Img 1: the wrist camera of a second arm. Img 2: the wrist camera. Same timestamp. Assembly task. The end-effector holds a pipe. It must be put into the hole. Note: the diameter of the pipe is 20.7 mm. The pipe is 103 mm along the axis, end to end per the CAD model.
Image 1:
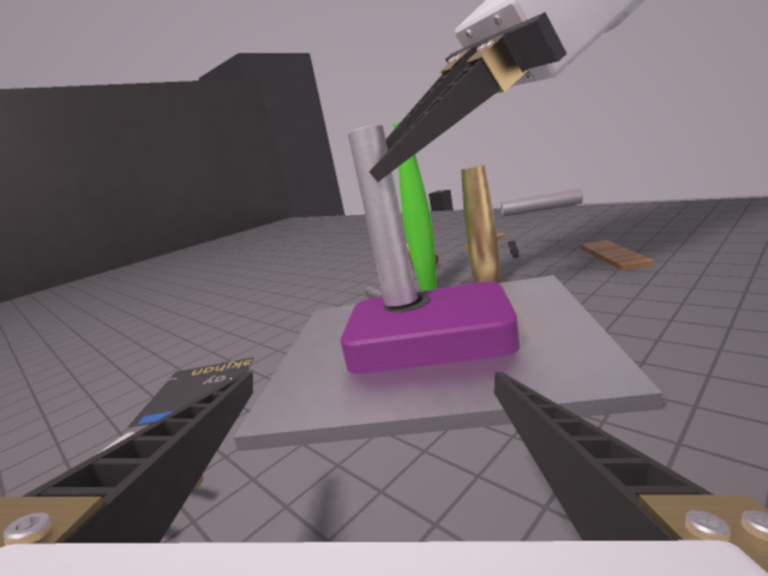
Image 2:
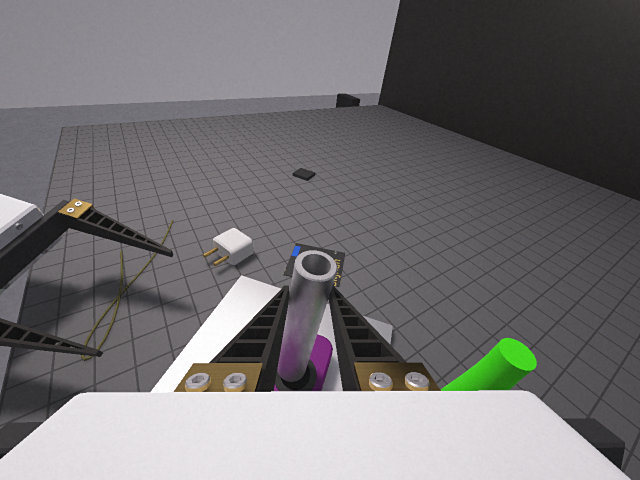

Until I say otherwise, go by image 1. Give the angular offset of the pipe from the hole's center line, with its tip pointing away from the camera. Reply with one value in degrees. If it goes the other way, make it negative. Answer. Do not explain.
-5

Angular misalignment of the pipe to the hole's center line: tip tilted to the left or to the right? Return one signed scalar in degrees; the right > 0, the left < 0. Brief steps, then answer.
Tip at (401, 300)
50 mm back along its center line: (384, 221)
If it were straight, that would be at (386, 221)
The difference has a component of 1.7 px to the left
At about 1.7 px/mm, that's 1.7 / 1.7 = 1.0 mm
Its tail end leans asin(1.0 / 50) = 1° that way, so its tip points to the right
Final answer: 1

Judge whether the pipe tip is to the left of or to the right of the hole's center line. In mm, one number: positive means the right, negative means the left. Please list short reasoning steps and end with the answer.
Tip at (401, 300), hole at (406, 301)
Gap along the axis ≈ 2.4 mm
Pushed straight in, it lands at (401, 304)
Its miss has a component of 5.1 px to the left
Scale that way ≈ 1.6 px/mm
Offset = 5.1 / 1.6 = 3.2 mm
Final answer: -3.2

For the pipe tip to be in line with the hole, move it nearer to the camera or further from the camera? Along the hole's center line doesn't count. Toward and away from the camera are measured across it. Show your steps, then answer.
Image 1: tip at (401, 300), hole at (406, 301)
Image 2: tip at (291, 366), hole at (295, 373)
Let g be the gap along the axis, d the offset away from image 1's camera, and s the offset to the right in image 1
s ≈ -3.2 mm
In image 1 it looks 0.9 mm out along the axis: 0.94 g + 0.34 d = 0.9
In image 2 it looks -3.2 mm across the axis (right is positive): 0.98 d - 0.18 s = -3.2
Solving: g = 2.4 mm, d = -3.9 mm
Final answer: Further
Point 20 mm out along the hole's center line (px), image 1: (400, 271)
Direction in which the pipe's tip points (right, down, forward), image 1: [0.21, 0.95, 0.23]
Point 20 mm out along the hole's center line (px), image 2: (296, 359)
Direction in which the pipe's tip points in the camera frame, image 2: [-0.17, 0.77, 0.61]
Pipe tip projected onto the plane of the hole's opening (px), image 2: (291, 368)
